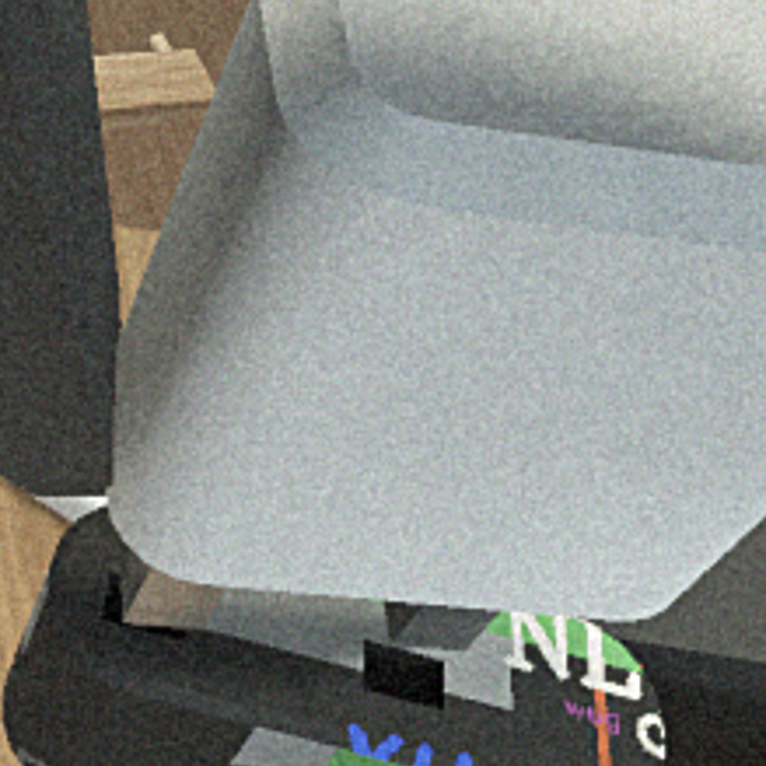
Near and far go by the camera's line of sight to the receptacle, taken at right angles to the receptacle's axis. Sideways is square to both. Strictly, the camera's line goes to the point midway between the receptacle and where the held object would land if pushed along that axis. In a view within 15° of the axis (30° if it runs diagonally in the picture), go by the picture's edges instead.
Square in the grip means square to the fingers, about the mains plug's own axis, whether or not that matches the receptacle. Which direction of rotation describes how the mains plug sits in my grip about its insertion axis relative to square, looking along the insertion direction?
Counterclockwise
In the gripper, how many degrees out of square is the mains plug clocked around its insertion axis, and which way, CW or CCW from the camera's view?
5° CCW
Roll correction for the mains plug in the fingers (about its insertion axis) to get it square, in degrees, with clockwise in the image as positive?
5°
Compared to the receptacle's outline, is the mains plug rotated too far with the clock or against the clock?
against
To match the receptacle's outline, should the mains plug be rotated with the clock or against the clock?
with
